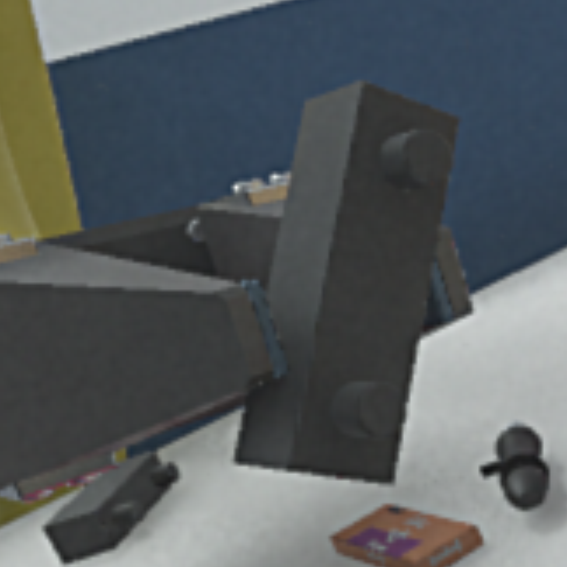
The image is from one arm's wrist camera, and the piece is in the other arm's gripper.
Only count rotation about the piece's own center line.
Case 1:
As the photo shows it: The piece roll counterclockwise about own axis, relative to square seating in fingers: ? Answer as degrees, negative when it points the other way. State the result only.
-29
